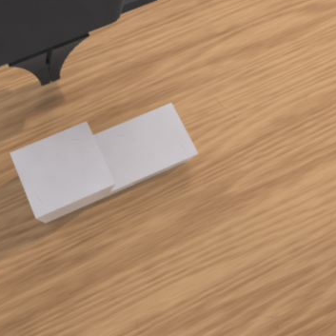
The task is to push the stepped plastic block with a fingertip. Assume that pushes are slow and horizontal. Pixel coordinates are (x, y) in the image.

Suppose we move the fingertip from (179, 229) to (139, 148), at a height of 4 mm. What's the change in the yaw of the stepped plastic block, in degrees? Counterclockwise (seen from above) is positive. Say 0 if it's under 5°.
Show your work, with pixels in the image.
In the image, it goes mostly up.
The center of mass is at (91, 167). Projected to the push's height, it's at (90, 172).
The push's line passes right of the center of mass.
Pushing up, right of the center of mass, turns it counterclockwise.
Answer: 25
